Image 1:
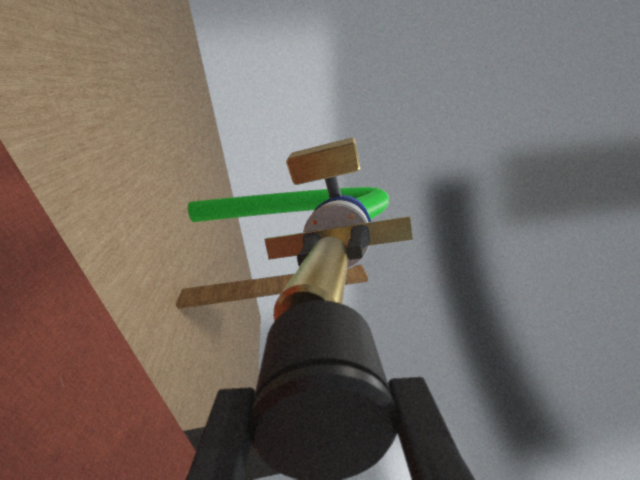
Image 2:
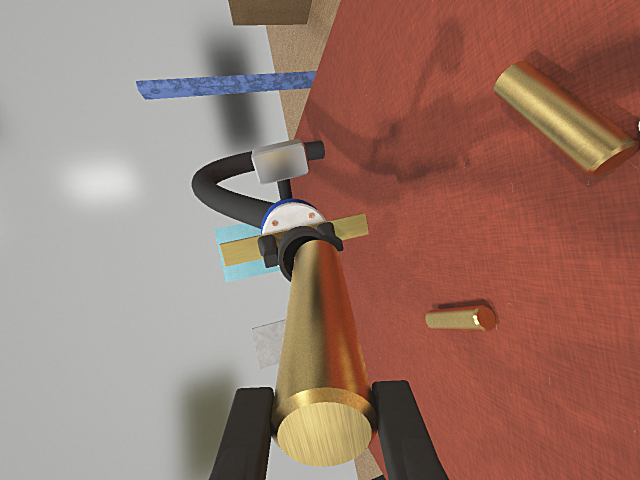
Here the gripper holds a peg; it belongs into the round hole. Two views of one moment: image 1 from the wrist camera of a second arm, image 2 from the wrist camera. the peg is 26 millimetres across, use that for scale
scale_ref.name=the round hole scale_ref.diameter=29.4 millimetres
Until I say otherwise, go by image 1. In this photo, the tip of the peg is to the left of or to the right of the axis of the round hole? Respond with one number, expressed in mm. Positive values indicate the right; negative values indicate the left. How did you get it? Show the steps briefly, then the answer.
Leading end at (305, 319), round hole at (319, 344)
Gap along the axis ≈ 12.2 mm
Pushed straight in, it lands at (304, 342)
Its miss has a component of 14.8 px to the left
Scale that way ≈ 3.03 px/mm
Offset = 14.8 / 3.03 = 4.9 mm
=> -4.9

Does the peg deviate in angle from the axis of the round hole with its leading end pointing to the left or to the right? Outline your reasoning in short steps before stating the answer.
Leading end at (305, 319)
50 mm back along its center line: (322, 275)
If it were straight, that would be at (306, 261)
The difference has a component of 15.4 px to the right
At about 1.83 px/mm, that's 15.4 / 1.83 = 8.4 mm
Its rear end leans asin(8.4 / 50) = 10° that way, so its leading end points to the left
=> Left

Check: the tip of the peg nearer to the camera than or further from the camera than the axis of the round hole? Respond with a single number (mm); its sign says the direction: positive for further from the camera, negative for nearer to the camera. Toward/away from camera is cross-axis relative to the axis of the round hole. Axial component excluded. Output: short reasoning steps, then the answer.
Image 1: leading end at (305, 319), round hole at (319, 344)
Image 2: leading end at (317, 260), round hole at (307, 259)
Let g be the gap along the axis, d the offset away from image 1's camera, and s the offset to the right in image 1
s ≈ -4.9 mm
In image 1 it looks 9.2 mm out along the axis: 0.67 g - 0.74 d - 0.03 s = 9.2
In image 2 it looks 2.9 mm out along the axis: 0.25 g + 0.95 d - 0.19 s = 2.9
Solving: g = 12.2 mm, d = -1.1 mm
=> -1.1

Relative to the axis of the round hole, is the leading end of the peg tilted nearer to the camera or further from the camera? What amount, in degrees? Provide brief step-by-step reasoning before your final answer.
Leading end at (305, 319)
50 mm back along its center line: (322, 275)
If it were straight, that would be at (306, 261)
The difference has a component of 13.1 px further from the camera
At about 1.64 px/mm, that's 13.1 / 1.64 = 8.0 mm
Its rear end leans asin(8.0 / 50) = 9° that way, so its leading end points nearer to the camera
=> 9° nearer
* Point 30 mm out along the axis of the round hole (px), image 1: (317, 295)
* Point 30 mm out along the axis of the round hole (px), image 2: (313, 272)
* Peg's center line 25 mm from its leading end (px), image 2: (318, 281)
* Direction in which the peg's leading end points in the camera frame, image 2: [-0.03, -0.35, 0.94]
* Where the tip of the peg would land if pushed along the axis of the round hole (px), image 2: (314, 255)

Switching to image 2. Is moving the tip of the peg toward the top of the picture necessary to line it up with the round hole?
No
